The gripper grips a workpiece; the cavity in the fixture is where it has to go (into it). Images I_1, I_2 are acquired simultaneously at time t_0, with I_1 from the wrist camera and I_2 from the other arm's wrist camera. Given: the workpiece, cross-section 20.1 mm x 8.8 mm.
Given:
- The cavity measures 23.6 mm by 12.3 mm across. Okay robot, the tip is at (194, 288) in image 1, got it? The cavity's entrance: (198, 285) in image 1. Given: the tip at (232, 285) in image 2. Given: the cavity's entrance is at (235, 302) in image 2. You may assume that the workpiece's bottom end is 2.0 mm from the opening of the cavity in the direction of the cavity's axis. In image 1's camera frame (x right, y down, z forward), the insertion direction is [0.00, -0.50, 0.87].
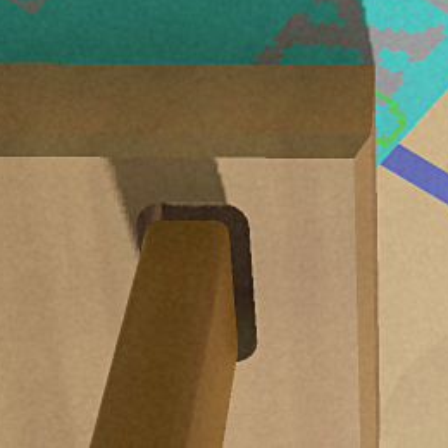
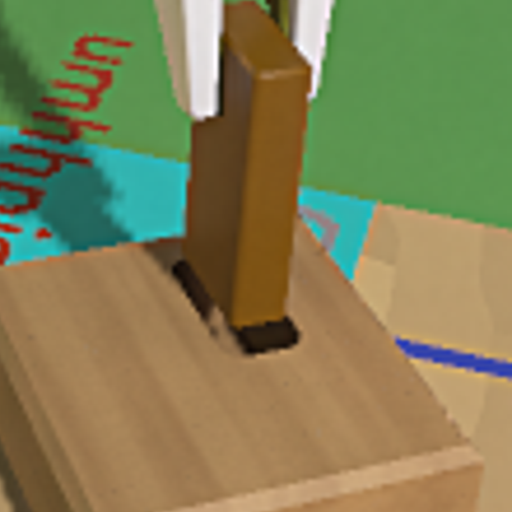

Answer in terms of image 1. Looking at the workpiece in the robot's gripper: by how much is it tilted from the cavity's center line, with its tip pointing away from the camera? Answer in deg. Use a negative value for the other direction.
0
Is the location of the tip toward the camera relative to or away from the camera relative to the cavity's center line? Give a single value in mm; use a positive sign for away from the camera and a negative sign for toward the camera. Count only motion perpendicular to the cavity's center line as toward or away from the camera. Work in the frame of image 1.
-1.4
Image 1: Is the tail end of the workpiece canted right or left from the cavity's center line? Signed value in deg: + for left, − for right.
0
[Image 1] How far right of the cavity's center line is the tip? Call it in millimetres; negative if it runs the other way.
-0.4
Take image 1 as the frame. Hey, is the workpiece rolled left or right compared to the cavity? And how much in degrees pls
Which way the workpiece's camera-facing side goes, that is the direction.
0 degrees
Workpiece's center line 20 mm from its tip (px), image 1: (165, 426)
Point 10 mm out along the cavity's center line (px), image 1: (185, 349)
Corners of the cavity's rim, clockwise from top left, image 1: (133, 201), (247, 202), (258, 362), (152, 362)
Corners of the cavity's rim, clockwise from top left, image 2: (165, 262), (242, 248), (308, 344), (227, 360)
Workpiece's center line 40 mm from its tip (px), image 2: (255, 43)
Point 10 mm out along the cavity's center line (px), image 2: (241, 245)
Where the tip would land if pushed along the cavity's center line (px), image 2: (230, 296)
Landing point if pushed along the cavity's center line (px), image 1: (196, 275)
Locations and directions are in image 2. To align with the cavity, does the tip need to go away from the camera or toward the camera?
Toward
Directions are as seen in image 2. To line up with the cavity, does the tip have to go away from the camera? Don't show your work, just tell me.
No
